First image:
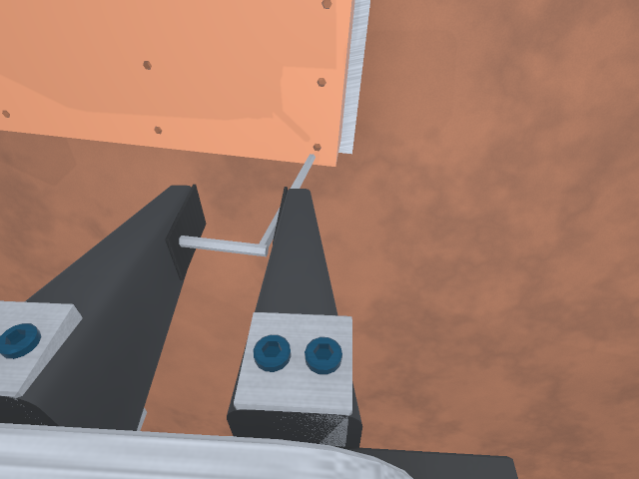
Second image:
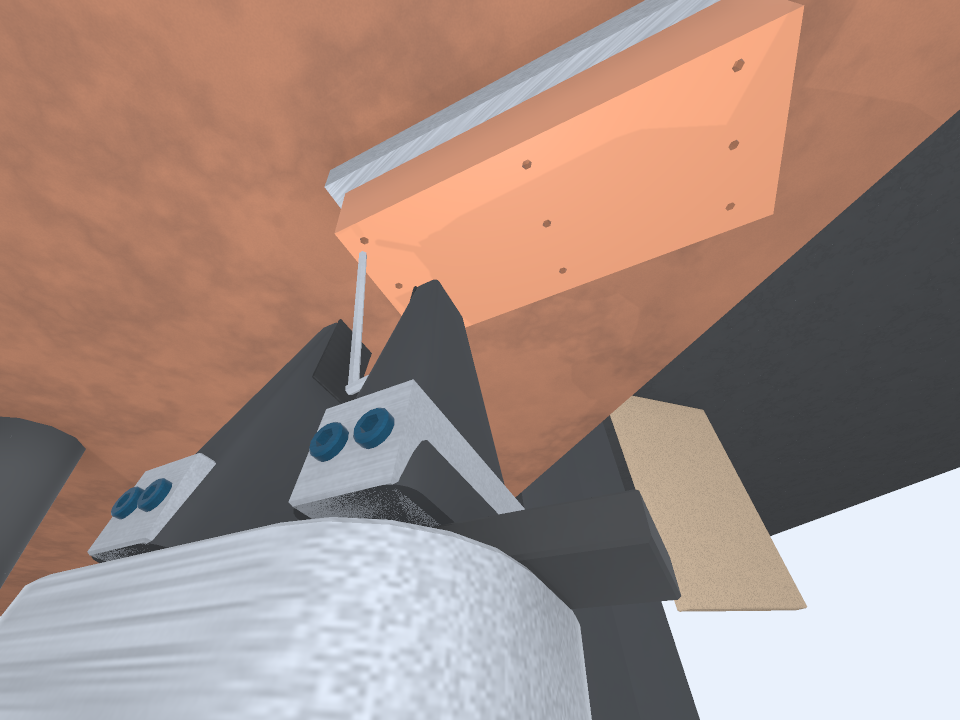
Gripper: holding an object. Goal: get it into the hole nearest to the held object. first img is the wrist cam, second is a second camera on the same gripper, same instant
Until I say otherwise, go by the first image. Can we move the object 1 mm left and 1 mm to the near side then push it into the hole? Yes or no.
No. That move goes the wrong way. Swing the object's rear end 4° right, pivoting on its tip. Turn it 4° clockwise, as seen from its rear end. Shift the object 1 mm right and 1 mm to the near side. Then guide it straight in.
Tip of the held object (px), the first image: (311, 157)
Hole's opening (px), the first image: (317, 147)
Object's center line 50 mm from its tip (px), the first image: (278, 218)
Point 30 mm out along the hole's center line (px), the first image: (307, 176)
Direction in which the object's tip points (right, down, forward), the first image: [0.19, -0.54, 0.82]
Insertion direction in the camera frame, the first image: [0.11, -0.55, 0.82]
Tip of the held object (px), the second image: (363, 254)
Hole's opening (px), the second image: (364, 240)
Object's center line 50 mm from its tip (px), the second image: (356, 344)
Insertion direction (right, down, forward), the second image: [-0.07, -0.76, 0.65]
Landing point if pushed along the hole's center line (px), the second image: (365, 239)
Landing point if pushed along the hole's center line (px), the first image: (315, 147)

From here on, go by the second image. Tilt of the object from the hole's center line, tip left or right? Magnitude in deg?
Left, 3°

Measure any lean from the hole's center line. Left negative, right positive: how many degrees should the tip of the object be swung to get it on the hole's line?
3°
